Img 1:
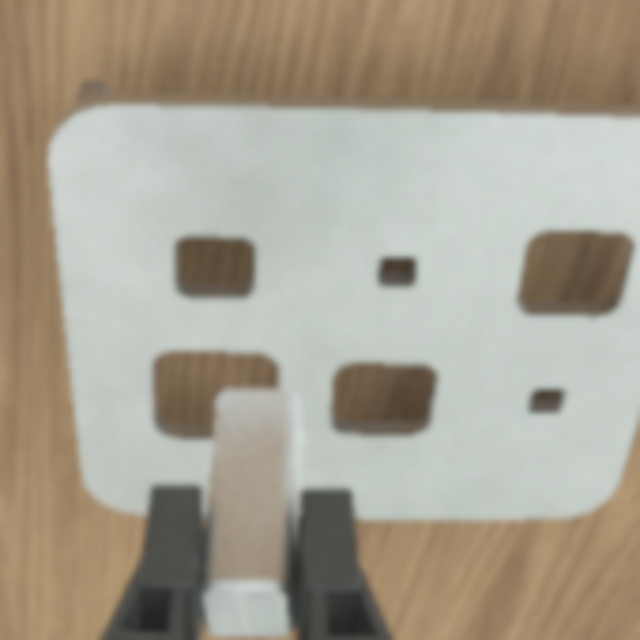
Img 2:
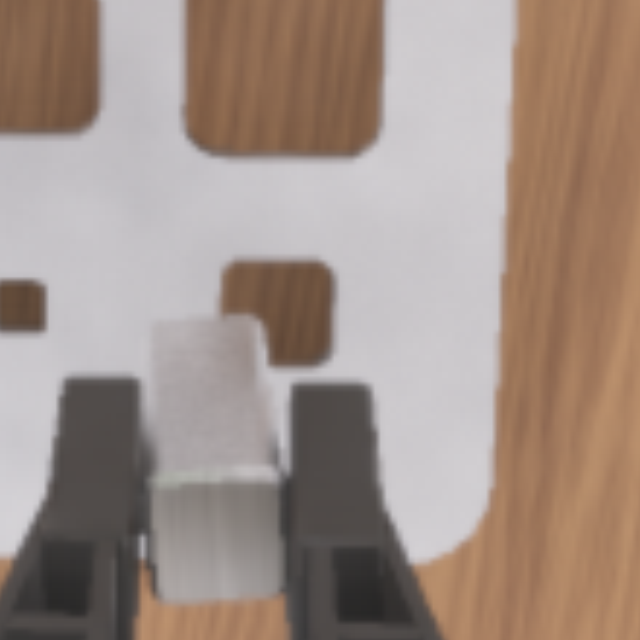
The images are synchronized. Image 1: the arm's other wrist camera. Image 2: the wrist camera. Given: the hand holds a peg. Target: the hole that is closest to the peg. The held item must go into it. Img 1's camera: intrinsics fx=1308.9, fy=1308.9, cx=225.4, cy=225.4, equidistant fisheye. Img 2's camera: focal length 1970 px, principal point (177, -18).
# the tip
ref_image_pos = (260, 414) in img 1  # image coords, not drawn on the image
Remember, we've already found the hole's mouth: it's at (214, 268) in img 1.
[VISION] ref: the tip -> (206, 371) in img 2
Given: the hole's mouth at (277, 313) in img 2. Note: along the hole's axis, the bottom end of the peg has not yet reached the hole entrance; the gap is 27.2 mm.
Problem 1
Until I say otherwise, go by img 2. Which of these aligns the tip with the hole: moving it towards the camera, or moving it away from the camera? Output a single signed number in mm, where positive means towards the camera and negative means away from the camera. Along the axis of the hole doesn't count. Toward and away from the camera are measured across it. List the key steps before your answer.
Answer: Img 2: tip at (206, 371), hole at (277, 313)
Img 1: tip at (260, 414), hole at (214, 268)
Let g be the gap along the axis, d the offset away from img 2's camera, and s the offset to the right in img 2
s ≈ -7.4 mm
In img 2 it looks 5.2 mm out along the axis: 0.36 g + 0.93 d + 0.04 s = 5.2
In img 1 it looks 20.6 mm out along the axis: 0.64 g - 0.76 d + 0.07 s = 20.6
Solving: g = 27.4 mm, d = -4.7 mm
So: -4.7
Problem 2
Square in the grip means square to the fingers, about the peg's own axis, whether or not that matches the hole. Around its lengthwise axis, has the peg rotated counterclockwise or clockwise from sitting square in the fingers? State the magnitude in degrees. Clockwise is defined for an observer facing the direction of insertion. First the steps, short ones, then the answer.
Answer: Across its tip, its midline runs from (154, 375) to (258, 367)
Square in the fingers, that would run from (154, 370) to (258, 371)
So it's rolled about 5° counterclockwise
So: Counterclockwise, 5 degrees
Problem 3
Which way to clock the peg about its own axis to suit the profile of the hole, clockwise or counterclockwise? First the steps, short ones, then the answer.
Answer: Across its tip, its midline runs from (154, 375) to (258, 367)
Matched to the hole, that would run from (154, 370) to (258, 371)
So it's rolled about 5° counterclockwise
So: Clockwise
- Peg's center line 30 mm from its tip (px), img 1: (248, 582)
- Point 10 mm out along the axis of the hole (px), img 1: (212, 310)
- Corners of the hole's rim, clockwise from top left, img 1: (172, 235), (256, 236), (255, 300), (174, 298)
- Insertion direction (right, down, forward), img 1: [0.03, -0.61, 0.79]
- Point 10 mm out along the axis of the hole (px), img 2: (279, 348)
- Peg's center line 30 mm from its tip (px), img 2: (215, 512)
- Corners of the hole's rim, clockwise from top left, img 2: (220, 257), (337, 259), (333, 369), (218, 366)
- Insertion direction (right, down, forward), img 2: [0.03, -0.20, 0.98]
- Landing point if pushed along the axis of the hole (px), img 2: (209, 273)
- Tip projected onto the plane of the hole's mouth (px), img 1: (262, 290)
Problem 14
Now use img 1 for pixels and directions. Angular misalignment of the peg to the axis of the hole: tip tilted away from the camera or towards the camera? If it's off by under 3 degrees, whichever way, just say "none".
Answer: none
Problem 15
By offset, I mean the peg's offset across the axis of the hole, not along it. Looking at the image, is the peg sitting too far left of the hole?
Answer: No
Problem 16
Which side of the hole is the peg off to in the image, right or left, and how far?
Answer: Right, 7.7 mm
